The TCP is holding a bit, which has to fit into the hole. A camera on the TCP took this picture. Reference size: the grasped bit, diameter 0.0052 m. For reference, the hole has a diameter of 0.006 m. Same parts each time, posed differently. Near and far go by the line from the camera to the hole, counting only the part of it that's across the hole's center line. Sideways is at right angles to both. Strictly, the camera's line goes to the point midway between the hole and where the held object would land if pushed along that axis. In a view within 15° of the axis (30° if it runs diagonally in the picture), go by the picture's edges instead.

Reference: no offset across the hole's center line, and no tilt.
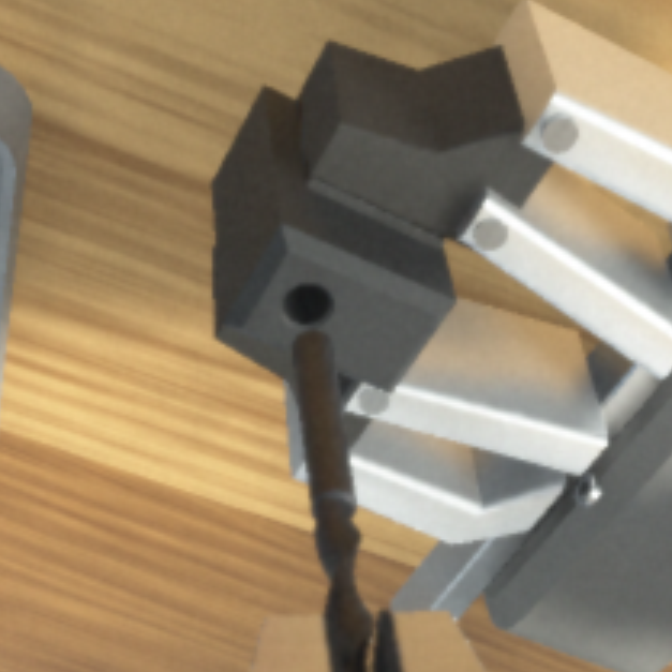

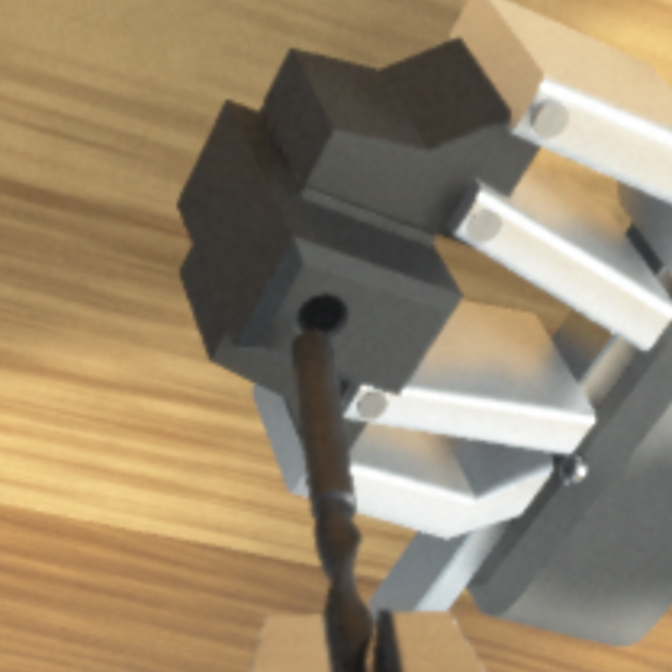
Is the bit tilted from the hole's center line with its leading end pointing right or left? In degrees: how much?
Right, 10°
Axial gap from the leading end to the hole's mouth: 4 mm

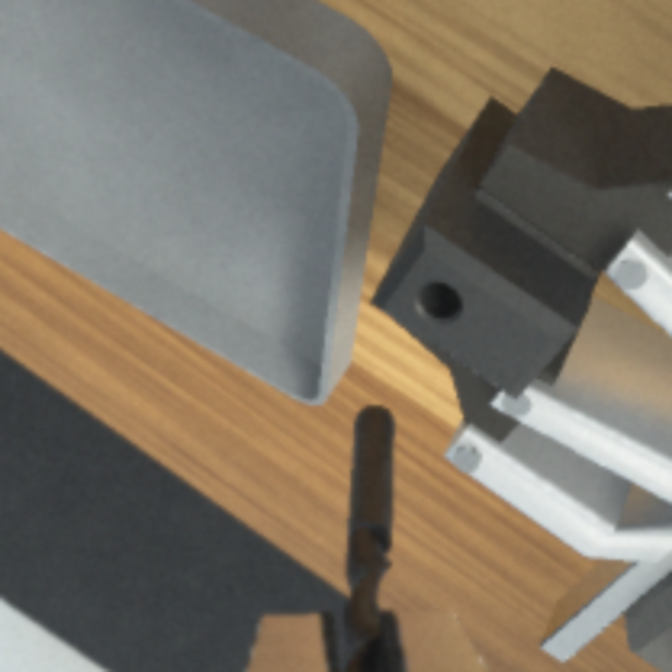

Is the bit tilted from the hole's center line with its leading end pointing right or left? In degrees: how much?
Left, 11°
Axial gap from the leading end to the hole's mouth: 29 mm

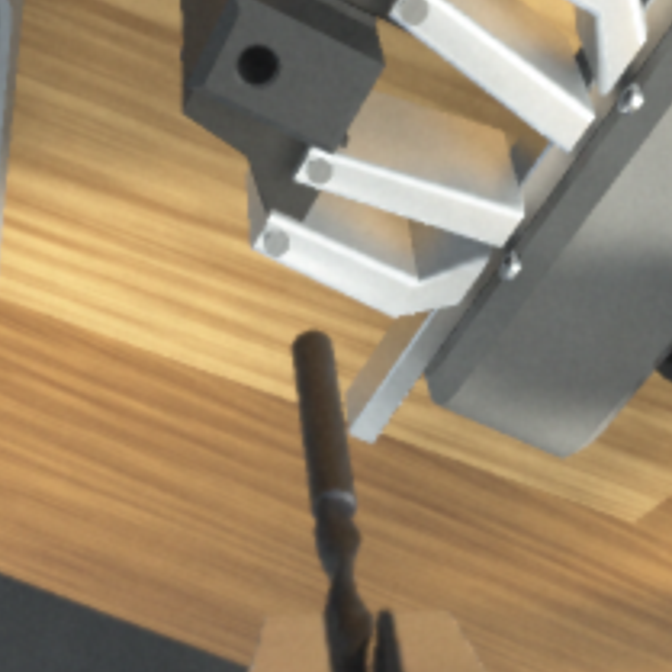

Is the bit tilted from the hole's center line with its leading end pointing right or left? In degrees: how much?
0°
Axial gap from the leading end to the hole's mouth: 65 mm
